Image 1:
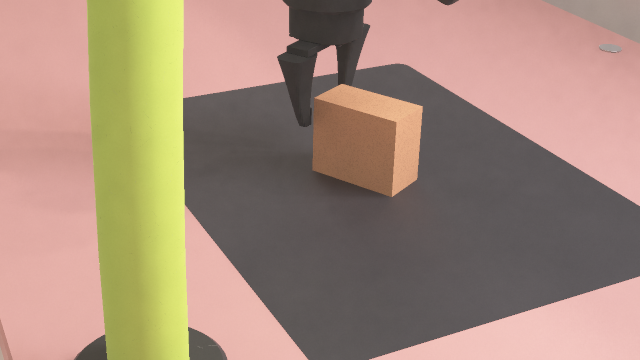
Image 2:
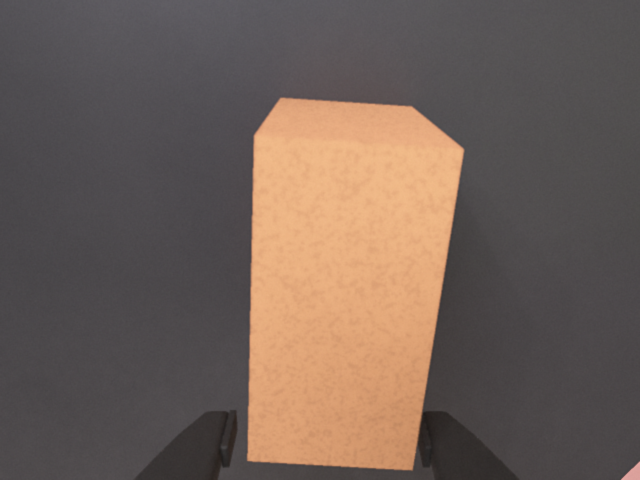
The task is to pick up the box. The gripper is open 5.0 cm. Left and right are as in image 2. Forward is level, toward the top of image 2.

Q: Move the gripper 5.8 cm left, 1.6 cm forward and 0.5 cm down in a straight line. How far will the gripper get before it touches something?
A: About 0.4 cm
